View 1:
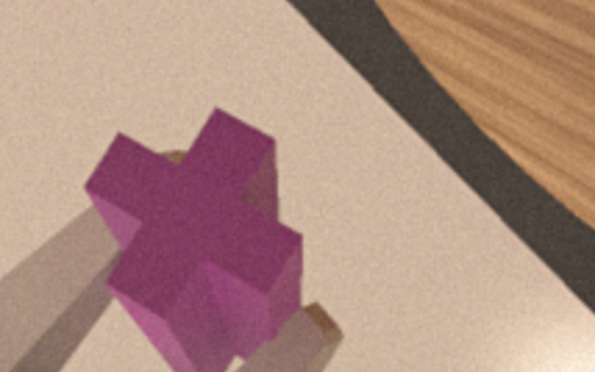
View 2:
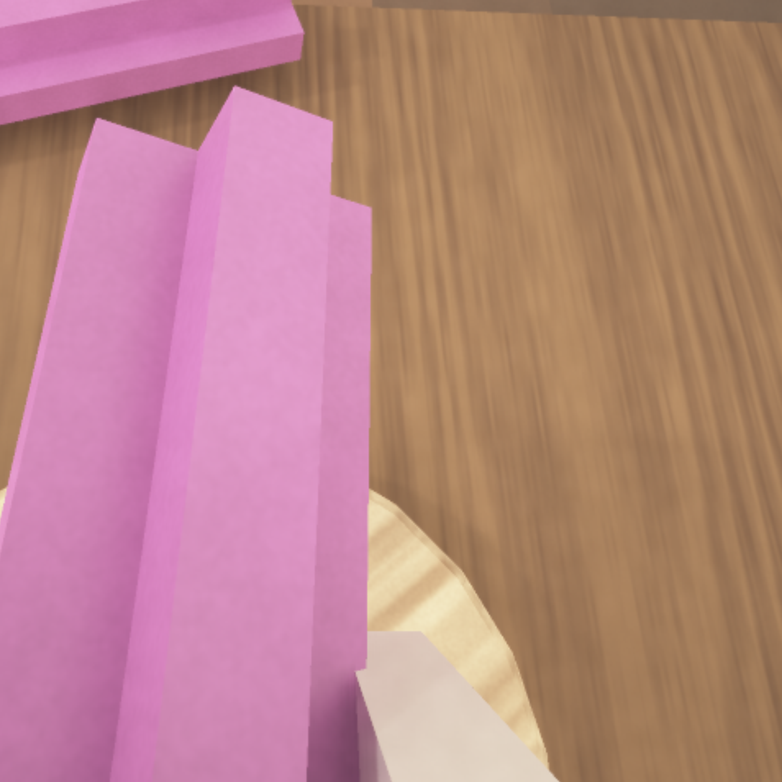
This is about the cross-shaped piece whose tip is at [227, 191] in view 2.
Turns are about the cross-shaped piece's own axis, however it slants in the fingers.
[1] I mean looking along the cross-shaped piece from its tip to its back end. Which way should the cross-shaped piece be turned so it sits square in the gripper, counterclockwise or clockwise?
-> clockwise
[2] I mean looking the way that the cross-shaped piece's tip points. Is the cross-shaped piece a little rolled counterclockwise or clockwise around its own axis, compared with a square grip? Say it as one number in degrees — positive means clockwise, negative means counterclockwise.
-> 20
